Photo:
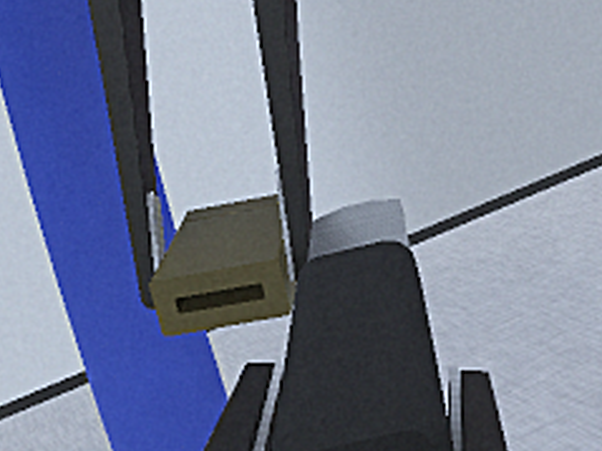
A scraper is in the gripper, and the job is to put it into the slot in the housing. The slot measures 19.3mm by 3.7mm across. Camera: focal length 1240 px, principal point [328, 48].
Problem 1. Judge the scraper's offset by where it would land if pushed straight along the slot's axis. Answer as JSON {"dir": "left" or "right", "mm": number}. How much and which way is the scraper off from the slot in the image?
{"dir": "right", "mm": 22}
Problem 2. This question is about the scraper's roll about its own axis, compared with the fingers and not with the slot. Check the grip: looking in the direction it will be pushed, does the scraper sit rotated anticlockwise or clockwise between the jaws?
It sits rotated anticlockwise between the jaws.
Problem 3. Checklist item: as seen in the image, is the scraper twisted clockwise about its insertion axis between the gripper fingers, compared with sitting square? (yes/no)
No
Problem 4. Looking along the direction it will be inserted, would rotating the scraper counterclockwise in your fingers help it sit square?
No
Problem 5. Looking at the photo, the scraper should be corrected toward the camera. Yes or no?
No
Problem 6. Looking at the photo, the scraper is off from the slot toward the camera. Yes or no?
Yes
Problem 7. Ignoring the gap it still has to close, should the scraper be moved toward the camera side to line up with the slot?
No
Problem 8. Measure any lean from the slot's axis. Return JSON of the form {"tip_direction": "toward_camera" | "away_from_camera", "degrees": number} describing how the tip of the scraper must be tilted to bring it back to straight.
{"tip_direction": "toward_camera", "degrees": 9}
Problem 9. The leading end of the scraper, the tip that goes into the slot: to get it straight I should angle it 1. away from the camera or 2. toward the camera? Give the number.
2
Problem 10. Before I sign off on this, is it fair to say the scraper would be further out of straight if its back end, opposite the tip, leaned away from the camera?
No
